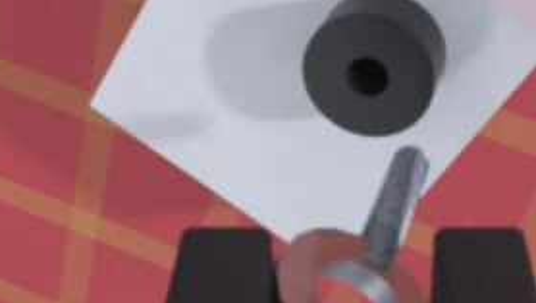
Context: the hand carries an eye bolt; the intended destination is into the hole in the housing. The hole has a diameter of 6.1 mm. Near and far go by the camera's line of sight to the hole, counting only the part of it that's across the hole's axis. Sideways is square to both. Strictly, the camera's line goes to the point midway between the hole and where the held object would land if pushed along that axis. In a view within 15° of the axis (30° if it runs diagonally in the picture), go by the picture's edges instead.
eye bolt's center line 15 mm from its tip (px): (386, 225)
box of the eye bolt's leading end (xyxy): [393, 144, 429, 176]
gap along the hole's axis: 9.6 mm
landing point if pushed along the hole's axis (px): (424, 126)

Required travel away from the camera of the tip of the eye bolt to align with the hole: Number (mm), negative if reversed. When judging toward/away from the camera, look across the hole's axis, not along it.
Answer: -3.2

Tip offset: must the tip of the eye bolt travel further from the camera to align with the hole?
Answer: no
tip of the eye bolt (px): (411, 160)
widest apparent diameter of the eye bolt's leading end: 37 px
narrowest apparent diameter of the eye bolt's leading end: 31 px
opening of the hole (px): (367, 77)
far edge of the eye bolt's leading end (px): (404, 174)
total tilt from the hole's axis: 0.1°
